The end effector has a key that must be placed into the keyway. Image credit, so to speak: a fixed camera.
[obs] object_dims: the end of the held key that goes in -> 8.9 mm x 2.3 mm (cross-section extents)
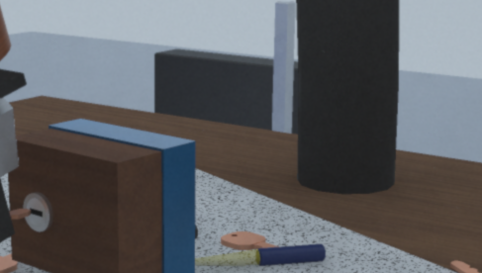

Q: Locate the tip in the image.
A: [29, 211]
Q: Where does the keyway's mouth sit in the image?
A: [36, 212]
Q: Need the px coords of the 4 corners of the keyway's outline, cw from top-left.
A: [29, 207], [42, 211], [42, 217], [30, 213]
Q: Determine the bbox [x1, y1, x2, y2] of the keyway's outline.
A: [29, 207, 42, 217]
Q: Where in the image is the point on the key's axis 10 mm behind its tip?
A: [13, 215]
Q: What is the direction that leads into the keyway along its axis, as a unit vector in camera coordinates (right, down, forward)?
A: [0.67, -0.22, 0.71]
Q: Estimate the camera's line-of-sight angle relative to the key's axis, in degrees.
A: 53
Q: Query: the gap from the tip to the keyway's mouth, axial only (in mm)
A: 1.6
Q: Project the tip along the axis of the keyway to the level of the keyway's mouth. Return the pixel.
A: [31, 210]
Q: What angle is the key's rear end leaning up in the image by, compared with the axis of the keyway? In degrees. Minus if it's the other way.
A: 1
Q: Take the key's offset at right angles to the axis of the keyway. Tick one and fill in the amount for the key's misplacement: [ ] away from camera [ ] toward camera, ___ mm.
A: Away from camera, 3.3 mm
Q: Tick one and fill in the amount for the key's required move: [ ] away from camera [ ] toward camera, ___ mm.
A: Toward camera, 3.3 mm
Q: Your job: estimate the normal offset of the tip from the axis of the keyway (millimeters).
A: 3.6
